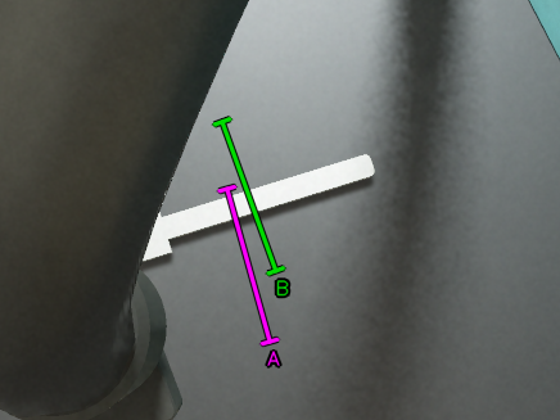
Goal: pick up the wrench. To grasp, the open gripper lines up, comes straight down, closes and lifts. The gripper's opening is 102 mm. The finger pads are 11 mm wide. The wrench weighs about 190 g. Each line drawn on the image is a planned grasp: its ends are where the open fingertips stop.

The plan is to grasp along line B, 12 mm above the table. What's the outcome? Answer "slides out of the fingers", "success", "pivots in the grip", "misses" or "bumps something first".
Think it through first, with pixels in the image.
Open fingertips: [222, 121] and [275, 270]
Way in: clear.
Between the pads: nothing. They close 3 mm short of it.
Answer: misses
